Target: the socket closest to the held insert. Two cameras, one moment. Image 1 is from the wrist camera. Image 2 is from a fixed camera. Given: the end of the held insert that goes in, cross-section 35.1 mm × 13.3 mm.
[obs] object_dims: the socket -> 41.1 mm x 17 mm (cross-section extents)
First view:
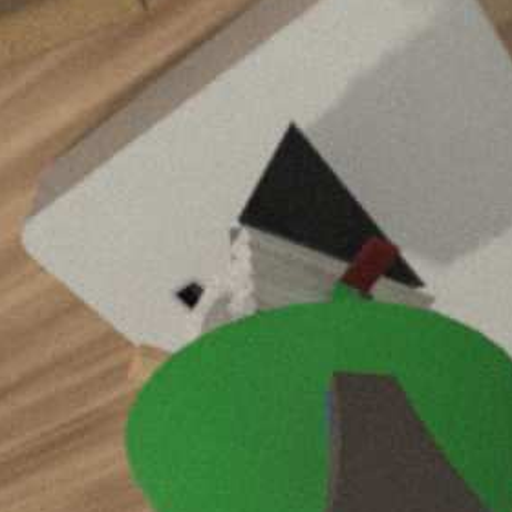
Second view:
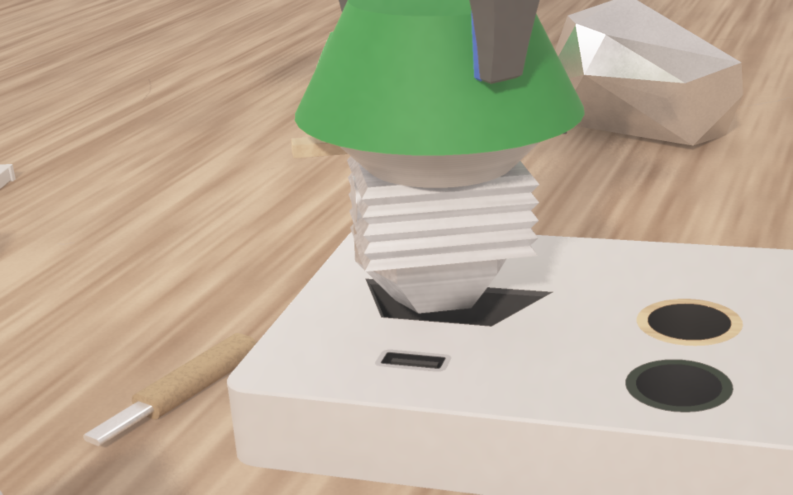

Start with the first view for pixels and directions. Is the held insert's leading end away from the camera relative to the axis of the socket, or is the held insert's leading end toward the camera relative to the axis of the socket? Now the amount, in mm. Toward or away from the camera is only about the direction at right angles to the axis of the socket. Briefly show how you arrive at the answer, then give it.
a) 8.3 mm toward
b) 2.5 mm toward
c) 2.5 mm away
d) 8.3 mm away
The first view: tip at (299, 259), socket at (319, 237)
The second view: tip at (441, 303), socket at (446, 302)
Let g be the gap along the axis, d the offset away from the first view's camera, and s the offset to the right in the first view
s ≈ -4.2 mm
In the first view it looks 3.3 mm out along the axis: 0.59 g + 0.81 d + 0.02 s = 3.3
In the second view it looks 0.0 mm out along the axis: 0.9 g - 0.31 d + 0.31 s = 0.0
Solving: g = 2.3 mm, d = 2.5 mm
=> c
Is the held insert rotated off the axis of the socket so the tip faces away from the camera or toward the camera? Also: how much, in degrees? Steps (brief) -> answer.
Tip at (299, 259)
30 mm back along its center line: (317, 381)
If it were straight, that would be at (312, 378)
The difference has a component of 3.5 px away from the camera
At about 4.56 px/mm, that's 3.5 / 4.56 = 0.8 mm
Its tail end leans asin(0.8 / 30) = 2° that way, so its tip points toward the camera
=> Toward, 2°
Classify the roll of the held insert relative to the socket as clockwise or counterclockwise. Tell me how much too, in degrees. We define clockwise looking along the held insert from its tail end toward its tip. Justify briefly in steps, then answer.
Across its tip, its midline runs from (254, 243) to (341, 275)
Matched to the socket, that would run from (269, 228) to (326, 288)
So it's rolled about 26° counterclockwise
=> Counterclockwise, 26°
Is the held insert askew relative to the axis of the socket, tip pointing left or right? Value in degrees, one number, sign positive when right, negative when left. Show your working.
Tip at (299, 259)
30 mm back along its center line: (317, 381)
If it were straight, that would be at (312, 378)
The difference has a component of 4.6 px right
At about 6.59 px/mm, that's 4.6 / 6.59 = 0.7 mm
Its tail end leans asin(0.7 / 30) = 1° that way, so its tip points left
=> -1
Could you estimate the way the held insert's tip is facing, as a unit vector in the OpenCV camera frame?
[-0.01, -0.68, 0.73]
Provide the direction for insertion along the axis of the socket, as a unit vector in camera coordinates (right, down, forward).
[0.02, -0.67, 0.74]
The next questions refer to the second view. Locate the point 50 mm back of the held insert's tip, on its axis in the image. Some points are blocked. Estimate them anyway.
(438, 76)
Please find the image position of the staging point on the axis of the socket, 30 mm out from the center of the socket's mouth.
(440, 174)
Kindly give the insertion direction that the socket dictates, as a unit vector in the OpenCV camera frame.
[0.06, 0.92, 0.40]
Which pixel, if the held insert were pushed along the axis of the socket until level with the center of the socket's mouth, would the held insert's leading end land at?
(442, 312)
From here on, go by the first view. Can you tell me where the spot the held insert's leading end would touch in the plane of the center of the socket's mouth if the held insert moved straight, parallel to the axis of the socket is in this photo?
(298, 251)
